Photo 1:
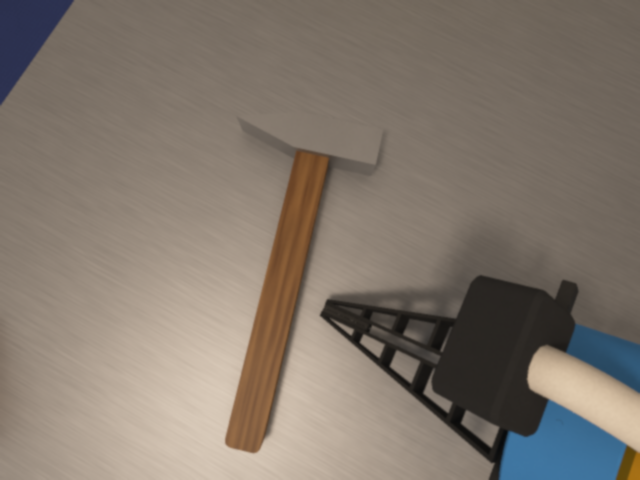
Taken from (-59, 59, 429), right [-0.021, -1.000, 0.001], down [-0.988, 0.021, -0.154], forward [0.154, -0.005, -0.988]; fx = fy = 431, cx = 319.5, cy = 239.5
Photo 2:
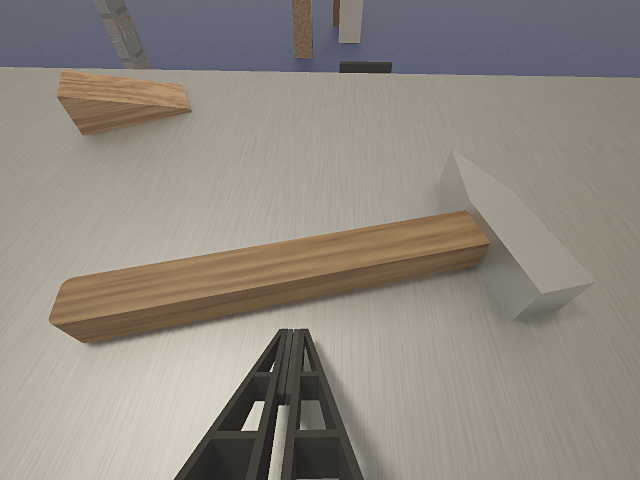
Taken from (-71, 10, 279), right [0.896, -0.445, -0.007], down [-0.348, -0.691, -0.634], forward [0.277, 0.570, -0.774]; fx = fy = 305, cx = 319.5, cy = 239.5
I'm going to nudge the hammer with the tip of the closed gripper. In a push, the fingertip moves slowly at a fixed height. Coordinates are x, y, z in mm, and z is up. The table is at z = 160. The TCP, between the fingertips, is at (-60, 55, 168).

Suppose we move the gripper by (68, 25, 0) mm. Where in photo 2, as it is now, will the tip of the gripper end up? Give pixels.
(403, 228)

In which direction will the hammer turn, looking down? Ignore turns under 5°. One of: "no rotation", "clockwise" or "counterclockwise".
clockwise
